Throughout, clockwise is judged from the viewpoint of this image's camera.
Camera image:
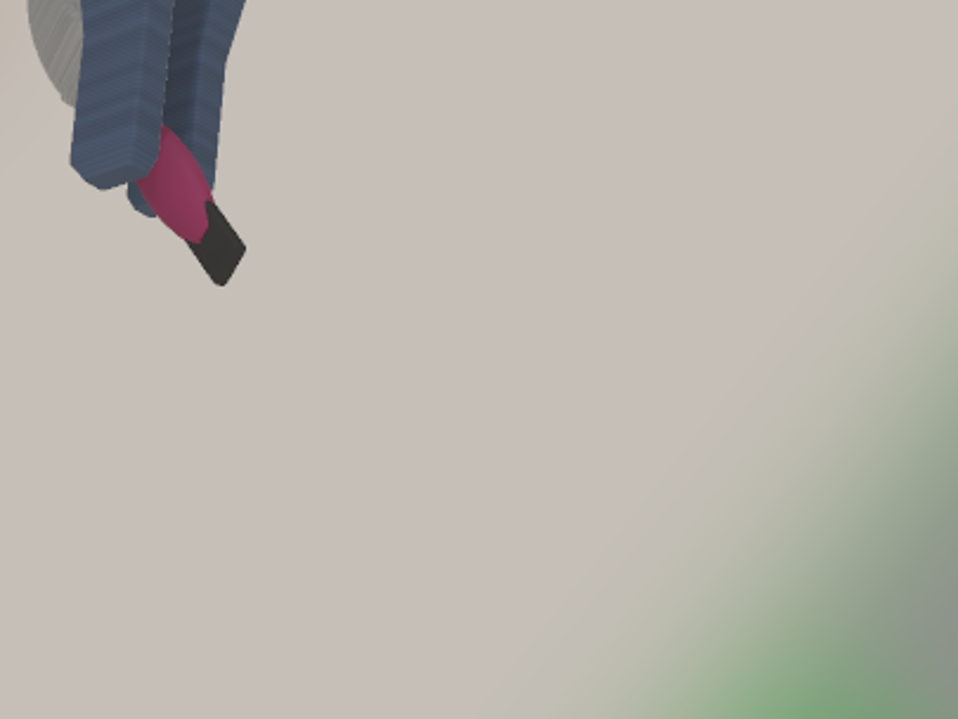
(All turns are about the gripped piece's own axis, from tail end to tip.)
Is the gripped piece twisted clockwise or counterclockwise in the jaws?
counterclockwise
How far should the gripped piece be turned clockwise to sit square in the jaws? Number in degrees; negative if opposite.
13
